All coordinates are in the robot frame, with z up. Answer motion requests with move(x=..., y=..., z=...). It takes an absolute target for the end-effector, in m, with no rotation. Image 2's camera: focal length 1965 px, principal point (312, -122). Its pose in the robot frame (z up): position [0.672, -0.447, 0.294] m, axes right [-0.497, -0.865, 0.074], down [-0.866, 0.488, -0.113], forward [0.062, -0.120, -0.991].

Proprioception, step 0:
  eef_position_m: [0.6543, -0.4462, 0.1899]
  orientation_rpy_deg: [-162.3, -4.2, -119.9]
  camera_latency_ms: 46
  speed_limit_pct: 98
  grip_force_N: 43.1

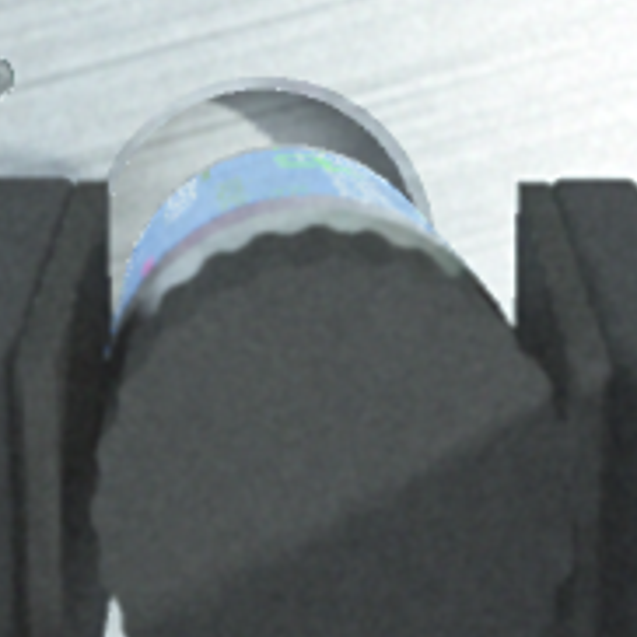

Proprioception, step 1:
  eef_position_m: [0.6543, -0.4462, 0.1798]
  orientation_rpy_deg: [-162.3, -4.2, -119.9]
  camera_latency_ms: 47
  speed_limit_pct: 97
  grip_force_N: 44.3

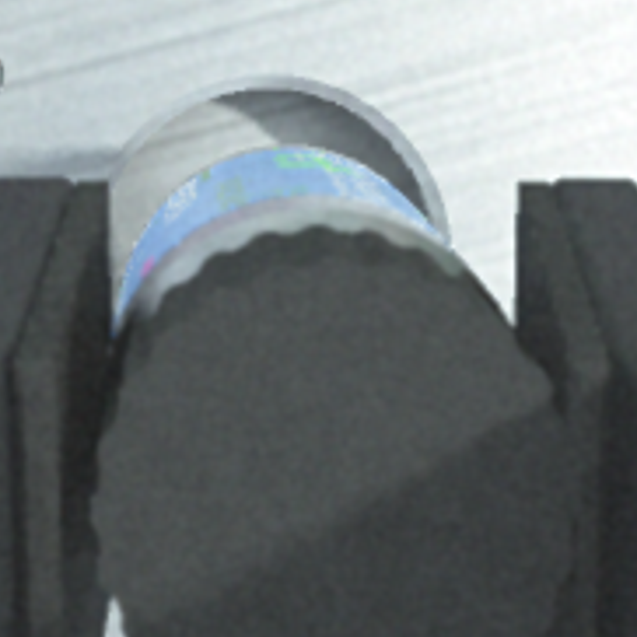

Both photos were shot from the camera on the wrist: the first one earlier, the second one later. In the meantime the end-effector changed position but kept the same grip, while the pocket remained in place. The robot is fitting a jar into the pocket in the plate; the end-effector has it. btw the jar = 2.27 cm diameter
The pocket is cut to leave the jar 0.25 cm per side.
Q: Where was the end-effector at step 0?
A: [0.6543, -0.4462, 0.1899]
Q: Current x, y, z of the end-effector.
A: [0.6543, -0.4462, 0.1798]
